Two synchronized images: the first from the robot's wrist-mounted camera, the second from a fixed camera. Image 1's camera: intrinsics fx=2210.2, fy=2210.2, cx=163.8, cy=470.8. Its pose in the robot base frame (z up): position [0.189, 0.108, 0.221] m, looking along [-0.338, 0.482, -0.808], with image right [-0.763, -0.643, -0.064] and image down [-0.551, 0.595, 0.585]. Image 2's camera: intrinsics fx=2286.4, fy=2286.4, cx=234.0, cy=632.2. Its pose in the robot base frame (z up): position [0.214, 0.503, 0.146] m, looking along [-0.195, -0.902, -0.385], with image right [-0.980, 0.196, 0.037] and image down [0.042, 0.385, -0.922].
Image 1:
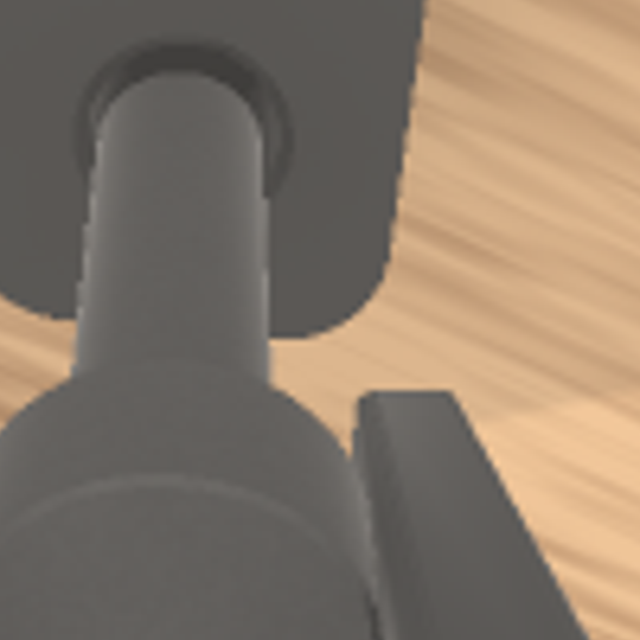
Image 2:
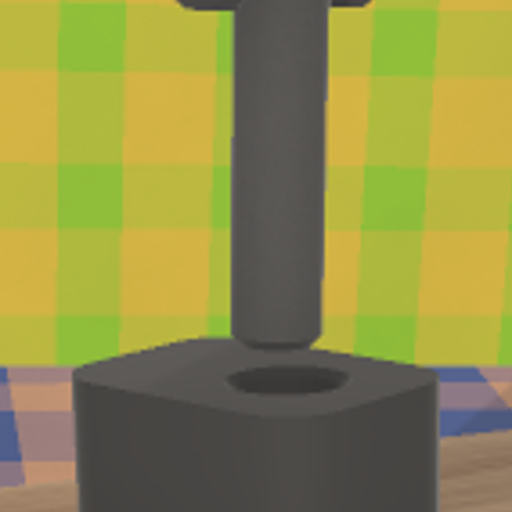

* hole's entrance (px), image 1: [182, 140]
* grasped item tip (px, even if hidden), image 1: [179, 142]
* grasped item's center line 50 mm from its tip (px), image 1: [168, 450]
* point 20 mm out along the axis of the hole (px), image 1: [170, 238]
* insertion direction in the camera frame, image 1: [0.06, -0.51, 0.86]
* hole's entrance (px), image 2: [287, 380]
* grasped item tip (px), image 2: [276, 344]
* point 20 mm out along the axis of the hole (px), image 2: [285, 246]
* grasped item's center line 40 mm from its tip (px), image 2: [279, 68]
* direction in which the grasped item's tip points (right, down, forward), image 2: [-0.01, 0.95, 0.31]
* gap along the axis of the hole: 5.2 mm
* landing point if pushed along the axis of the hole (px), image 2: [276, 378]
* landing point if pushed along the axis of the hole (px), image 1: [182, 118]
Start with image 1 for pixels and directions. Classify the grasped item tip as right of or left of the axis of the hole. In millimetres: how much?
left, 0.3 mm
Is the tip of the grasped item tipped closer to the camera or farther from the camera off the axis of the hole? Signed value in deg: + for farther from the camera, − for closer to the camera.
-0.4
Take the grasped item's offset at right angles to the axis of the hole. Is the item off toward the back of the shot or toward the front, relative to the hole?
Toward the front
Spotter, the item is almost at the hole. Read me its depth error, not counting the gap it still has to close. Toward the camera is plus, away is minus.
+2.0 mm
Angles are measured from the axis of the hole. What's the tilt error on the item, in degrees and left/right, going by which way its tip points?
2.3° left
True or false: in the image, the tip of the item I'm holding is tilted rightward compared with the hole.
False
